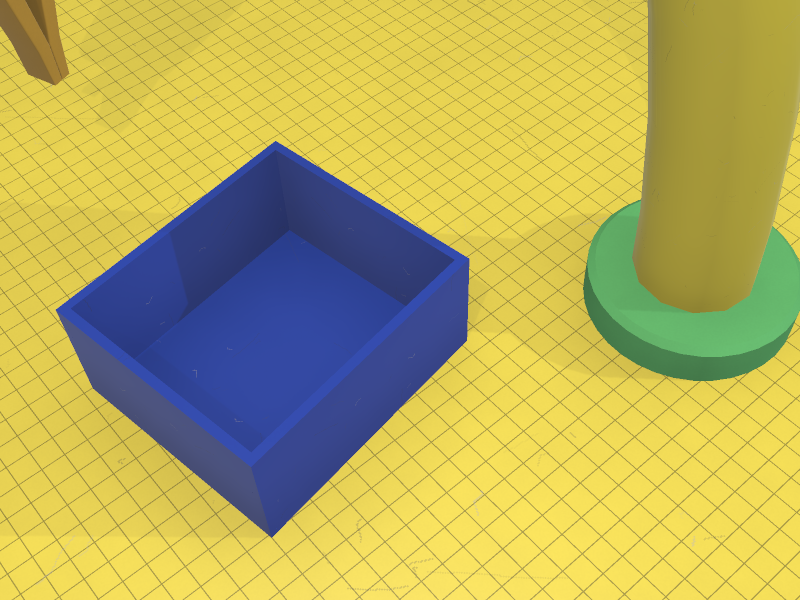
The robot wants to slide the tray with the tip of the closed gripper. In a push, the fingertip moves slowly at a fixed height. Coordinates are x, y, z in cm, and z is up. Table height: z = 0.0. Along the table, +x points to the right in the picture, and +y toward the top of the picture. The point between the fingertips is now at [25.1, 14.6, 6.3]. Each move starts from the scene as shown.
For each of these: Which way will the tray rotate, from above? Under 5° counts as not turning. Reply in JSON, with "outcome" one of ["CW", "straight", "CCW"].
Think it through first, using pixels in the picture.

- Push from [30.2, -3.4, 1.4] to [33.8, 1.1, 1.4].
Center of mass: [275, 335]
Path: [121, 488] to [228, 386]
Looking along the push, its line passes 0.2 cm left of the center of mass.
That leaves almost no lever to turn it.
Answer: {"outcome": "straight"}

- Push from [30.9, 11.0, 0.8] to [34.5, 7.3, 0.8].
Center of mass: [275, 335]
Path: [191, 216] to [262, 275]
Looking along the push, its line passes 2.2 cm left of the center of mass.
Pushing on the left turns it clockwise.
Answer: {"outcome": "CW"}

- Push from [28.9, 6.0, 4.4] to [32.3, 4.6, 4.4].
Center of mass: [275, 335]
Path: [111, 245] to [188, 270]
Looking along the push, its line passes 0.1 cm left of the center of mass.
That leaves almost no lever to turn it.
Answer: {"outcome": "straight"}
